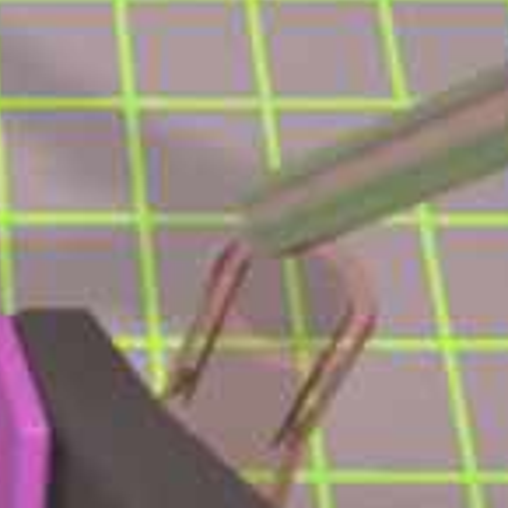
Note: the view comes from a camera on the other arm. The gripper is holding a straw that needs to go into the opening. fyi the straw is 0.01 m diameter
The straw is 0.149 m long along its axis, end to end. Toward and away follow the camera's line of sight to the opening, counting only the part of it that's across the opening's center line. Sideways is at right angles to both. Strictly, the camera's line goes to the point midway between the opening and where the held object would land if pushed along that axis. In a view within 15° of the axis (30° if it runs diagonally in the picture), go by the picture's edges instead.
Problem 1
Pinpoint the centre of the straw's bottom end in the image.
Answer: (275, 216)
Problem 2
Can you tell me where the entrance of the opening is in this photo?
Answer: (292, 296)
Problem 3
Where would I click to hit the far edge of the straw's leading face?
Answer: (289, 184)
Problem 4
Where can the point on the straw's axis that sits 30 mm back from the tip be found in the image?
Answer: (475, 129)
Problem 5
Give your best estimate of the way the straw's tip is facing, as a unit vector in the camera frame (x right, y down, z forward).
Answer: [-0.45, 0.25, 0.86]
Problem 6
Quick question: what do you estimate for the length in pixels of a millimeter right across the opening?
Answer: 8.6
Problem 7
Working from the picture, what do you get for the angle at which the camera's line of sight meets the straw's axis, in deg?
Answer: 46°
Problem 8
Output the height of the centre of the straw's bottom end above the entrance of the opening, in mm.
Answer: 13.5 mm
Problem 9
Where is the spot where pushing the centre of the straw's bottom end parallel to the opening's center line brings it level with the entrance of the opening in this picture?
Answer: (249, 274)
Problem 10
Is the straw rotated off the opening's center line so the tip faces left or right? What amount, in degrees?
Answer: left, 29°
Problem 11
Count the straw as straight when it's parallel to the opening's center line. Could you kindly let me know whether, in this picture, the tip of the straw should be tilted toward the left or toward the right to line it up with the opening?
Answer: The tip should be tilted toward the right.
